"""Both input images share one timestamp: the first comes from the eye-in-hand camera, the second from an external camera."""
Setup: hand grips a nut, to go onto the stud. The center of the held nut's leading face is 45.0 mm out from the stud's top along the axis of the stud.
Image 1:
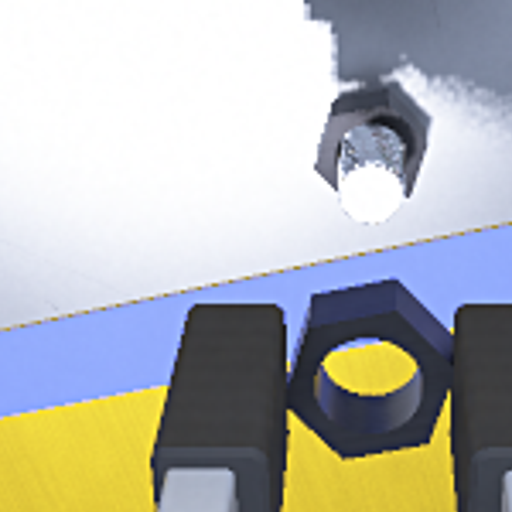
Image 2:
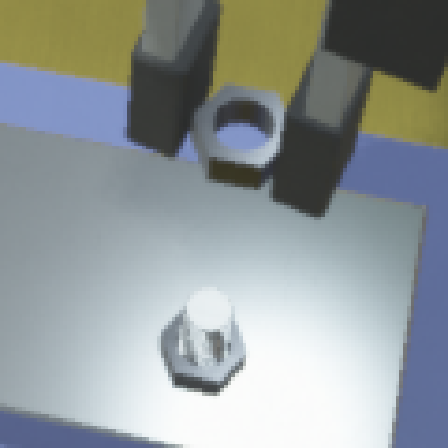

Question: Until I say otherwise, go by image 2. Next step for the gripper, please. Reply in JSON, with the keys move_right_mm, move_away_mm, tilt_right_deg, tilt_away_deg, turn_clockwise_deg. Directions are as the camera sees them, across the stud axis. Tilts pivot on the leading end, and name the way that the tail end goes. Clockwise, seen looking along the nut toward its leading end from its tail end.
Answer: {"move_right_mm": -1.0, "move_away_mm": -3.8, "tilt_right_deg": 1, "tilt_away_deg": -2, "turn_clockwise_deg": 0}
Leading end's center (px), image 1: (370, 350)
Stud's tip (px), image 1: (371, 194)
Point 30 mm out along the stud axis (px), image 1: (371, 311)
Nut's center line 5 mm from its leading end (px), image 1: (369, 377)
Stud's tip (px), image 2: (209, 309)
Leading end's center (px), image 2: (240, 149)
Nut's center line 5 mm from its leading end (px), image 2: (242, 131)
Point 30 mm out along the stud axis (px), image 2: (222, 220)
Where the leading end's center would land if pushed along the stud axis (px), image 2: (218, 289)
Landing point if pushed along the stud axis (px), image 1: (370, 163)
